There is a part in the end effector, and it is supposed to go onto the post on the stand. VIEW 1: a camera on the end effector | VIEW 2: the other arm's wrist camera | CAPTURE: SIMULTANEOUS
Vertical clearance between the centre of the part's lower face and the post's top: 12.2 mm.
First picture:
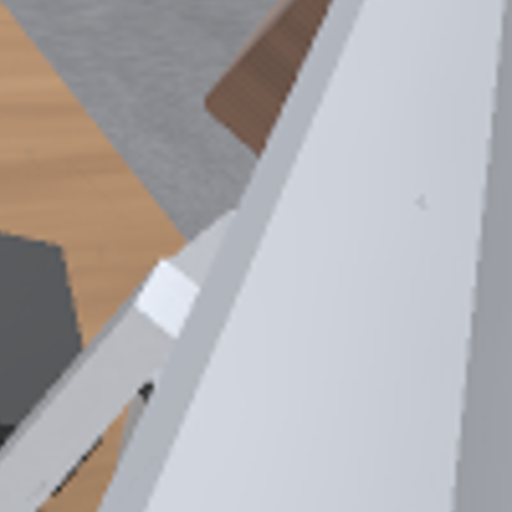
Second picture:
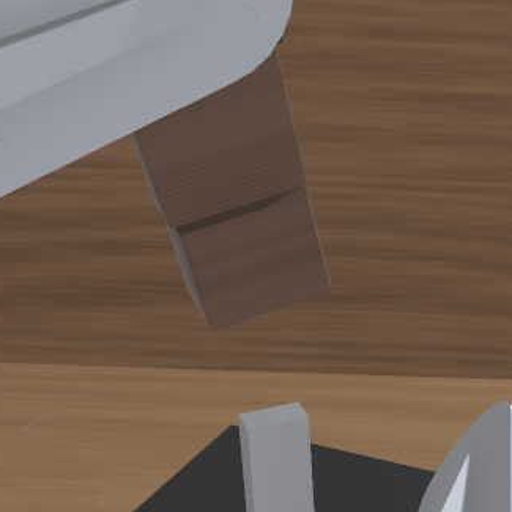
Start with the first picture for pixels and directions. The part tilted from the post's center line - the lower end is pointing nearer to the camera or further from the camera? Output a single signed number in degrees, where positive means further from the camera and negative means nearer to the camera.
11
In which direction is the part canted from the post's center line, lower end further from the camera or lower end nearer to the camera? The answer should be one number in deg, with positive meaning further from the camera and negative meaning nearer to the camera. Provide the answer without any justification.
11
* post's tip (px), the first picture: (171, 298)
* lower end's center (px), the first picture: (298, 108)
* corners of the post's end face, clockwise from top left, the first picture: (162, 257), (206, 293), (180, 342), (133, 304)
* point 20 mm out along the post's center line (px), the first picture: (415, 11)
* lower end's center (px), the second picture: (260, 291)
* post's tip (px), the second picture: (273, 415)
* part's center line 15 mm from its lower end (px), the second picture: (216, 140)
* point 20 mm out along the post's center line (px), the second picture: (258, 216)
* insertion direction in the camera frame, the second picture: [-0.05, 0.88, 0.48]
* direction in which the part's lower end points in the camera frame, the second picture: [0.10, 0.81, 0.58]
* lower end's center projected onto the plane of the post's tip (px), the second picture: (269, 408)
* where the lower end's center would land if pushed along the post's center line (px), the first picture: (150, 282)
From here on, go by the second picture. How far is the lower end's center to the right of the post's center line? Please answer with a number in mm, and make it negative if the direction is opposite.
-0.4
